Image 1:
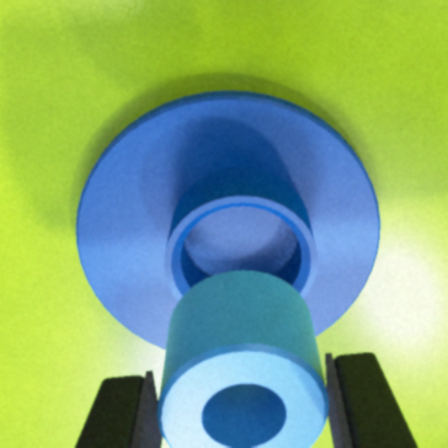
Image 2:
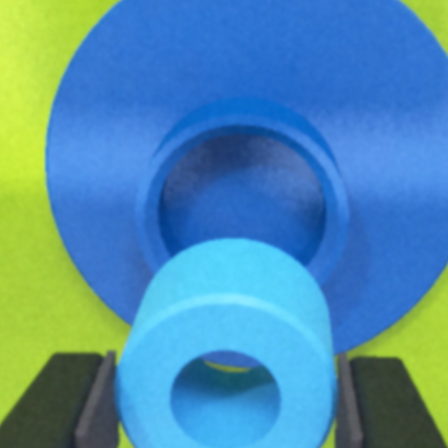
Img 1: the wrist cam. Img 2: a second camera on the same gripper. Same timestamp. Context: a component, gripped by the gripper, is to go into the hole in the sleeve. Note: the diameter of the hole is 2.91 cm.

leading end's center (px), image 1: (241, 331)
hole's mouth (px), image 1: (241, 265)
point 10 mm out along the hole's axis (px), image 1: (242, 290)
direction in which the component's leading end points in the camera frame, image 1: [-0.08, -0.37, 0.93]
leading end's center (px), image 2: (234, 329)
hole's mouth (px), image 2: (241, 220)
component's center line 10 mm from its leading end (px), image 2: (230, 362)
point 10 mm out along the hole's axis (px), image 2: (239, 239)
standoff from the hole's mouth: 31 mm
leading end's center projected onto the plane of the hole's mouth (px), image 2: (241, 252)
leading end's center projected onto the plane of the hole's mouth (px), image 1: (239, 244)
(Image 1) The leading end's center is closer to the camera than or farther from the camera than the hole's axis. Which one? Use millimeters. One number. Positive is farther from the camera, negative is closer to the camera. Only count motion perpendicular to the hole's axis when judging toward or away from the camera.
-6
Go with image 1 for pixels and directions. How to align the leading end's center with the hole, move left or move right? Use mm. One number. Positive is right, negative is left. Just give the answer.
0
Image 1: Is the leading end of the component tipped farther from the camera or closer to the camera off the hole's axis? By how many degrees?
0 deg
